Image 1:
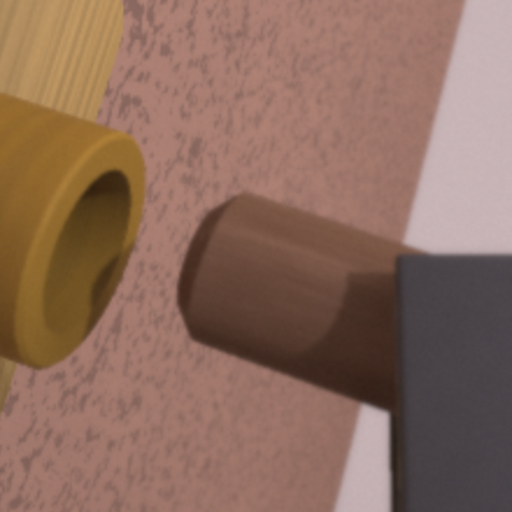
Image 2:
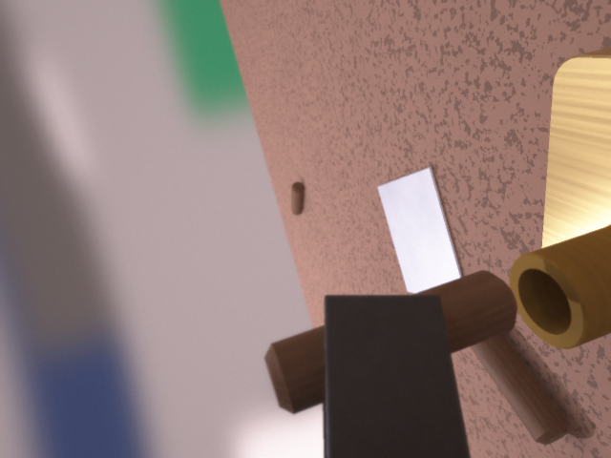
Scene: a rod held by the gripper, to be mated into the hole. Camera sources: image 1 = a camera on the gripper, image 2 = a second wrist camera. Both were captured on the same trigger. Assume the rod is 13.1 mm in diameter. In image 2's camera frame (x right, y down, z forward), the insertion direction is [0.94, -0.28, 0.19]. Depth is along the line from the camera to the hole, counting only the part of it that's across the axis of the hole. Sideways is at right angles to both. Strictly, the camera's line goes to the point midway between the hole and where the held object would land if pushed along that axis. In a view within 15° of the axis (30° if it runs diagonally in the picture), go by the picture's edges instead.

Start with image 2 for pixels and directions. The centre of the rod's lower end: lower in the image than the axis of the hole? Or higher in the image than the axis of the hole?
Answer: Higher
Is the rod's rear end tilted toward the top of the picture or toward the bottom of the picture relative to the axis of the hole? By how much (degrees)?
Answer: 0 degrees
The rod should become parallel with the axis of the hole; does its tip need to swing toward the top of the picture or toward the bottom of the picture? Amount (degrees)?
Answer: 0 degrees
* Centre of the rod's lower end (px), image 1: x=200, y=258
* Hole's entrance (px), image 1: x=89, y=251
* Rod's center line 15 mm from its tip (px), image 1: x=369, y=317
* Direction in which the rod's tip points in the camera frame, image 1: [-0.94, -0.29, 0.20]
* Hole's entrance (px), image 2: x=542, y=301
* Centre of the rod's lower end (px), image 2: x=501, y=297
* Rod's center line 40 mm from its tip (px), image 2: x=318, y=364
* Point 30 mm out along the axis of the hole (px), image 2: x=412, y=349
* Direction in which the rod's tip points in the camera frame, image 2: [0.94, -0.28, 0.20]
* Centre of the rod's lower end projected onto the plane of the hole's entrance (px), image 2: x=536, y=285
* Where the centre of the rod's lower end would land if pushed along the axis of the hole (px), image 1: x=110, y=227
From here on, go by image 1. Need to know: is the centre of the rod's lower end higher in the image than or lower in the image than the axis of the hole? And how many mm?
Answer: Higher, 2 mm
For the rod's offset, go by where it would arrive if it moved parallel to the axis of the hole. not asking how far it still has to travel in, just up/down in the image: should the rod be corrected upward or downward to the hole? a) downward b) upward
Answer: a
